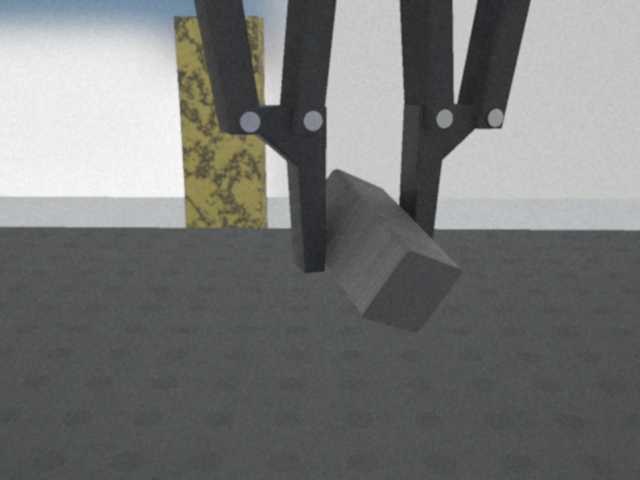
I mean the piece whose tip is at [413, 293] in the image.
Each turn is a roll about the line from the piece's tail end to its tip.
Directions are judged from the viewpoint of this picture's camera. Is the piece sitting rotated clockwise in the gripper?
Yes
